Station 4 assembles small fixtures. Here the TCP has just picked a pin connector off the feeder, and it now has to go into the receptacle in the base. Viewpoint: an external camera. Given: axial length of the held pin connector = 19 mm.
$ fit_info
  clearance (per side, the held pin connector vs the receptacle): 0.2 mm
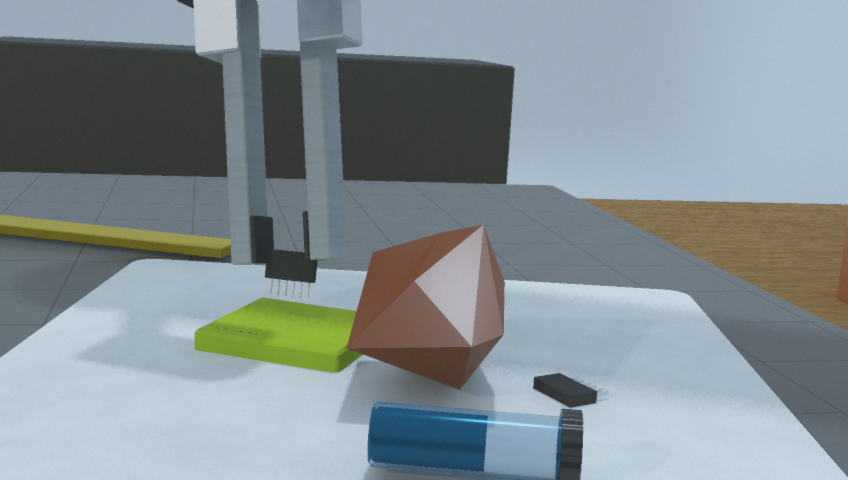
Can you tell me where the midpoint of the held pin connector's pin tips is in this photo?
(288, 296)
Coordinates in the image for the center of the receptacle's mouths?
(237, 330)
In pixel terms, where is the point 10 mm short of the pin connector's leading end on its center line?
(290, 273)
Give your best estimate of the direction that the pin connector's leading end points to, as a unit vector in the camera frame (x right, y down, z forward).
[-0.10, 0.99, -0.01]
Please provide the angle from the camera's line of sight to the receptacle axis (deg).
73.3 deg
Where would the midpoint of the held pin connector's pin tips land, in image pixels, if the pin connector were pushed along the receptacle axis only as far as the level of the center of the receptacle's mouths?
(288, 306)
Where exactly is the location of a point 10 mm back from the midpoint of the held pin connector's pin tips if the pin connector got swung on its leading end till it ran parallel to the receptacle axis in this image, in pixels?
(289, 273)
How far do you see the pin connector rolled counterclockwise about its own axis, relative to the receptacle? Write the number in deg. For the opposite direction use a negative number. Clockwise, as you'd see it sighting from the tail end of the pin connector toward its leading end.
0.2
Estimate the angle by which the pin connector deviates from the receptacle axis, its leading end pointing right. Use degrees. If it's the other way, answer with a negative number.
-4.3
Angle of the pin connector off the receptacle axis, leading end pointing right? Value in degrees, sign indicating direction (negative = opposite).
-4.3
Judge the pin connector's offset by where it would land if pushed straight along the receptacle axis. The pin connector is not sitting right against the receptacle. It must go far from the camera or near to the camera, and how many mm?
Near to the camera, by 37 mm.
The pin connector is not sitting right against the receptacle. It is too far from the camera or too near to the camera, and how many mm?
Too far from the camera, by 37 mm.
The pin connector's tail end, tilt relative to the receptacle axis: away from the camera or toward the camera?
Away
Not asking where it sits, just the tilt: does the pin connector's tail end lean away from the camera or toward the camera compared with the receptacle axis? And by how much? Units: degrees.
Away, 11.6 deg
